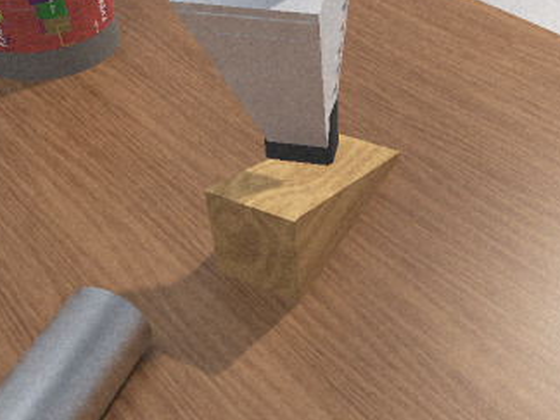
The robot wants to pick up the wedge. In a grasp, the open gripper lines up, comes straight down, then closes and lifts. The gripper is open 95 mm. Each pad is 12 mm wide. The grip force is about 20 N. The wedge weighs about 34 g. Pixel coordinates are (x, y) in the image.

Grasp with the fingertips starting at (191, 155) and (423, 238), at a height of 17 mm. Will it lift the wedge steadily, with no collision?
Yes.
